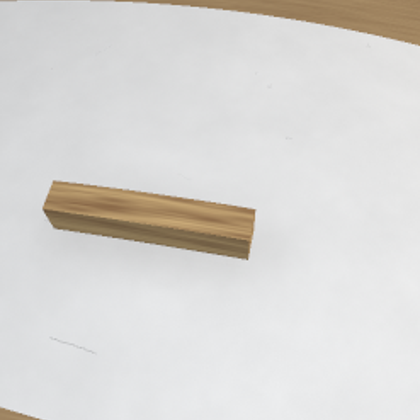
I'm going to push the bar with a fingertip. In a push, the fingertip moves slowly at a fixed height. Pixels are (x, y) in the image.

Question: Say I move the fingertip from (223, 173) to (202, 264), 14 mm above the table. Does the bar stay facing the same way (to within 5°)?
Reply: No.
